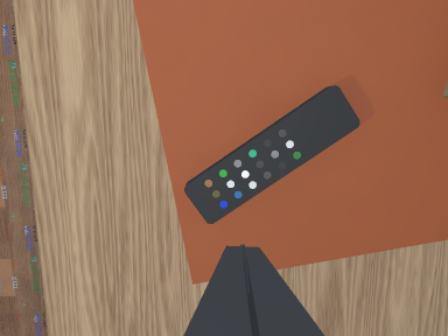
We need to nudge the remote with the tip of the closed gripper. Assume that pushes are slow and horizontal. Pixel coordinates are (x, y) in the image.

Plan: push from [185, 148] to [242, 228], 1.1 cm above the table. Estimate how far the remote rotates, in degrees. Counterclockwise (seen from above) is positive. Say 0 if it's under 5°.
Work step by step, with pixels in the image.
In the image, it goes mostly down.
The center of mass is at [269, 155].
The push's line passes left of the center of mass.
Pushing down, left of the center of mass, turns it counterclockwise.
Answer: 39
